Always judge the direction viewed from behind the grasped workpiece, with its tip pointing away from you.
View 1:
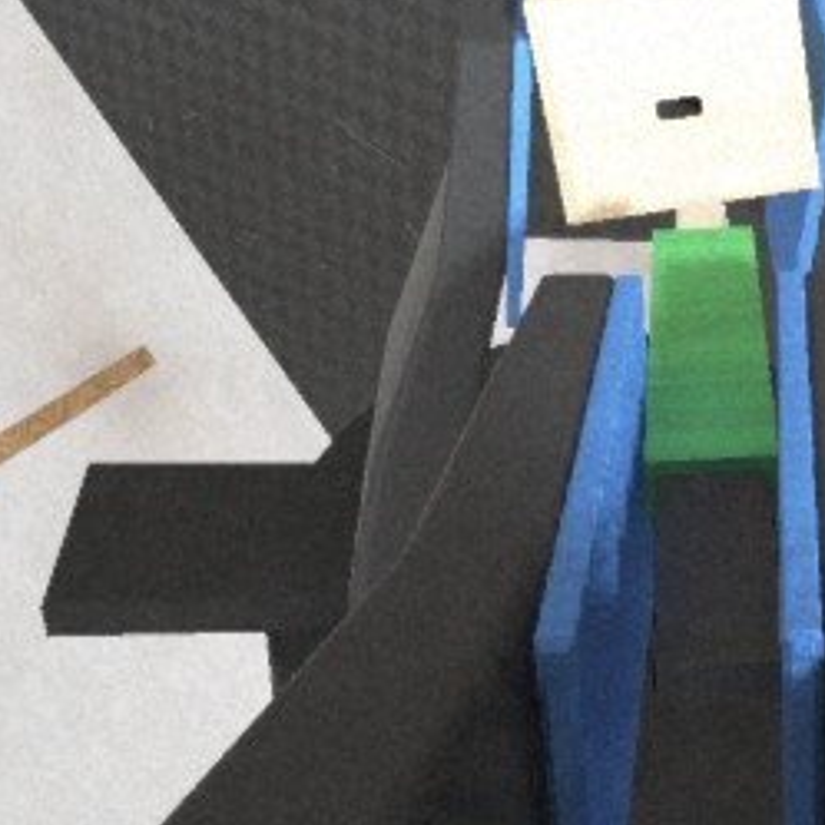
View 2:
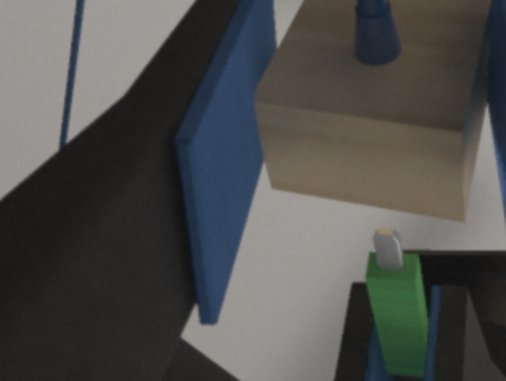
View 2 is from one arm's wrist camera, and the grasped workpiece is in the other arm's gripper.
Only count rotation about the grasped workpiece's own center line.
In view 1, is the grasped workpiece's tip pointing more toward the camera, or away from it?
Away
